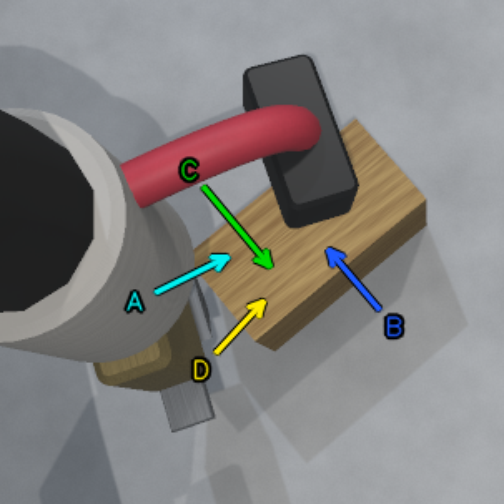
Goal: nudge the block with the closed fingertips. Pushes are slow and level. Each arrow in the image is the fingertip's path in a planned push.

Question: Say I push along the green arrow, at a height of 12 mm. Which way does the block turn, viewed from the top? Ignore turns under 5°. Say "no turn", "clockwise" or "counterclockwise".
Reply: counterclockwise
